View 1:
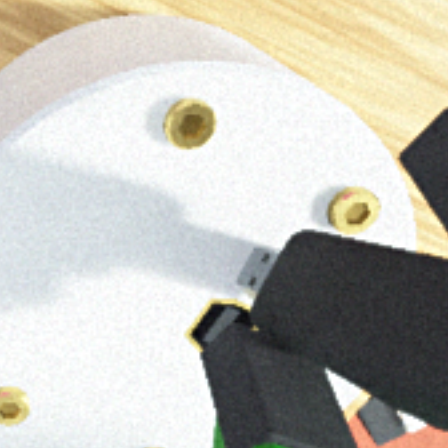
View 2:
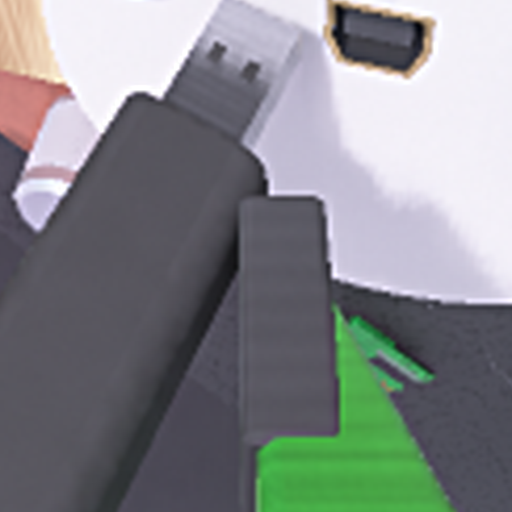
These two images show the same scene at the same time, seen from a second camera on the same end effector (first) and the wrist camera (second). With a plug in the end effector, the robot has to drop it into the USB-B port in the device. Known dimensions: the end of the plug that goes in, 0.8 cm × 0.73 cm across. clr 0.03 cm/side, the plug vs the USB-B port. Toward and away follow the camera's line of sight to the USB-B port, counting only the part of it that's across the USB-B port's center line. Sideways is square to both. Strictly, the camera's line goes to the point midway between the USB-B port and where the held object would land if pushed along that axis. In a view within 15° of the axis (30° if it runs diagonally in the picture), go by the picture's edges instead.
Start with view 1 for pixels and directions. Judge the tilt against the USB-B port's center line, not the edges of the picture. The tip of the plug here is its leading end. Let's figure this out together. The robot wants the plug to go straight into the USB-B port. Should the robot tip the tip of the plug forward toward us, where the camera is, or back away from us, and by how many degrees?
Forward toward us, 14 degrees.
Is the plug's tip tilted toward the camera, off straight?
No.
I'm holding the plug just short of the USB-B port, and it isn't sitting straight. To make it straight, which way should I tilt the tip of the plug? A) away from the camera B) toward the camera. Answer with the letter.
B
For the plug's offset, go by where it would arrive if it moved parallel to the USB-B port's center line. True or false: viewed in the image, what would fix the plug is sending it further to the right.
False
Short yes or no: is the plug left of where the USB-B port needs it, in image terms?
No
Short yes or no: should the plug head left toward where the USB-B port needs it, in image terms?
Yes
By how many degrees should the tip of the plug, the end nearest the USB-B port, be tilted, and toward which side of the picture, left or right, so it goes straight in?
11° to the right
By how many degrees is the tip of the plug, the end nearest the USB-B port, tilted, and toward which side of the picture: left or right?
11° to the left
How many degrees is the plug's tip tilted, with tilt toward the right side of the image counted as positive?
-11°
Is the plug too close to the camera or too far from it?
Too close
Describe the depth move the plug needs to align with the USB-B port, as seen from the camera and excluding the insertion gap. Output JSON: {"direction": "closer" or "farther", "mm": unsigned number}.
{"direction": "farther", "mm": 5.0}
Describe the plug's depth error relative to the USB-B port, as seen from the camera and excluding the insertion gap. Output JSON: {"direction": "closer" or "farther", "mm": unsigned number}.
{"direction": "closer", "mm": 5.0}
